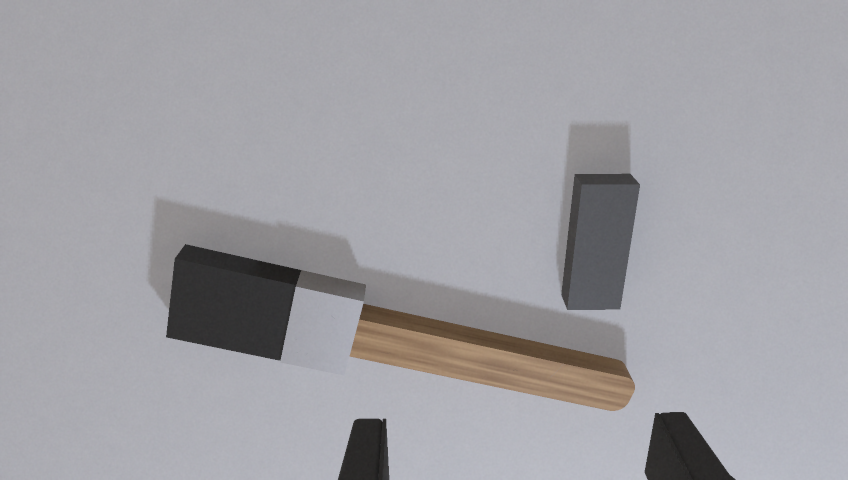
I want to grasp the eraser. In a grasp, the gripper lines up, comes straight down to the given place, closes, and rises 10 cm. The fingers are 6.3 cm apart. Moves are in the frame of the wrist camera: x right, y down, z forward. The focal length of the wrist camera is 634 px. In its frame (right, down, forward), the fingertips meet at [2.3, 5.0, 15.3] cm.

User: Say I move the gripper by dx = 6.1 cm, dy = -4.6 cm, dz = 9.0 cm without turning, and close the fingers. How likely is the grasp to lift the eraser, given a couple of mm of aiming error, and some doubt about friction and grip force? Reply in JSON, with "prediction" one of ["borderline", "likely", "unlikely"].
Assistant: {"prediction": "likely"}

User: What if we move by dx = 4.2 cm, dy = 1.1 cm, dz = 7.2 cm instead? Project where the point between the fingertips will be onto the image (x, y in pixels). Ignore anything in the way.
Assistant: [607, 409]
